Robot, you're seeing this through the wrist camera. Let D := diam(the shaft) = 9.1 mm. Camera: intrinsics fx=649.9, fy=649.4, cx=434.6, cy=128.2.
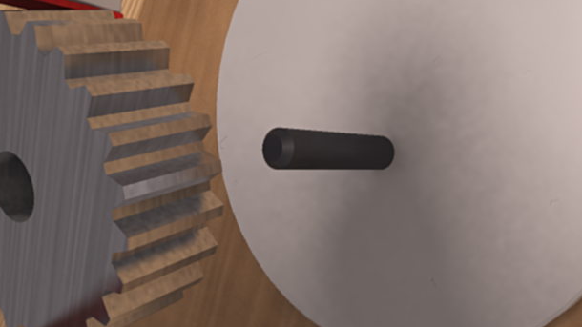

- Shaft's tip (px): x=272, y=148
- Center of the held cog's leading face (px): x=113, y=163
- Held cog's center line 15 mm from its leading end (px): x=18, y=185
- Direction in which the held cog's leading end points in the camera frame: [0.48, -0.17, 0.86]
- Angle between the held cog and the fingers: 13°
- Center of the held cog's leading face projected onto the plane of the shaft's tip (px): x=273, y=165
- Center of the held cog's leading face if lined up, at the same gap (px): x=112, y=141
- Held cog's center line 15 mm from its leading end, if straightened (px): x=16, y=162
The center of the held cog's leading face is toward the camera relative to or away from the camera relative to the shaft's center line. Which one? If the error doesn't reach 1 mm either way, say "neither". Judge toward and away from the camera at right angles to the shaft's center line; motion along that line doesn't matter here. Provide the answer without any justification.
neither
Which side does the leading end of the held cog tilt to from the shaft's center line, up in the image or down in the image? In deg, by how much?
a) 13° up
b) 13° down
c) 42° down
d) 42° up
a
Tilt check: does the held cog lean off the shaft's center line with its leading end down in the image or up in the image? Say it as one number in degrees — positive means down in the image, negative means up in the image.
-13
